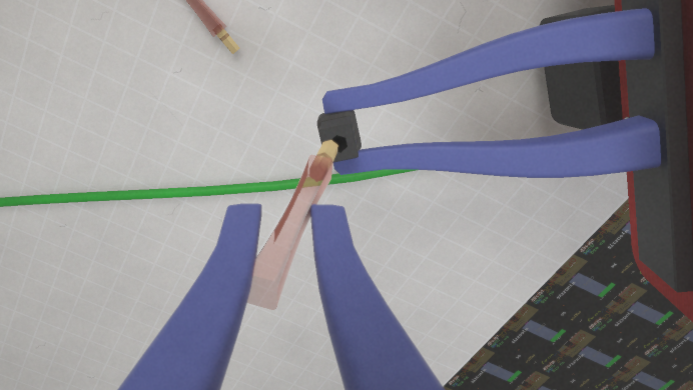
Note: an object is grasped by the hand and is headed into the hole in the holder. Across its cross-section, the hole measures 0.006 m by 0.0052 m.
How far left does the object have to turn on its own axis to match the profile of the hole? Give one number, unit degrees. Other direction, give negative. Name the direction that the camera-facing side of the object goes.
20
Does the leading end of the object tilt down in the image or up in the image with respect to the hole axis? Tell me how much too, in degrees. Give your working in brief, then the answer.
Leading end at (330, 147)
50 mm back along its center line: (274, 263)
If it were straight, that would be at (322, 209)
The difference has a component of 60.6 px down in the image
At about 4.81 px/mm, that's 60.6 / 4.81 = 12.6 mm
Its back end leans asin(12.6 / 50) = 15° that way, so its leading end points up in the image
=> Up, 15 degrees
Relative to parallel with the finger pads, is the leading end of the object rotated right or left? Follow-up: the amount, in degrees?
Right, 17 degrees
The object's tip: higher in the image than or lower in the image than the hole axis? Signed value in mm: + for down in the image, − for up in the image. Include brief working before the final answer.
Leading end at (330, 147), hole at (338, 143)
Gap along the axis ≈ 11.6 mm
Pushed straight in, it lands at (331, 138)
Its miss has a component of 5.4 px up in the image
Scale that way ≈ 3.02 px/mm
Offset = 5.4 / 3.02 = 1.8 mm
=> -1.8
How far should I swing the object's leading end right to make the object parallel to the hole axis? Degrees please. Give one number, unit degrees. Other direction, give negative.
-11
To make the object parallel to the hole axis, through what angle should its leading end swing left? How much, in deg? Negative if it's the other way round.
11
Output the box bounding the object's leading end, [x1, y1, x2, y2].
[322, 139, 338, 154]
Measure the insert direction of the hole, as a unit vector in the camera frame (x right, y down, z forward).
[0.07, -0.17, 0.98]
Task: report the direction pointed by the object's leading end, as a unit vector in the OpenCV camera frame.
[0.26, -0.40, 0.88]
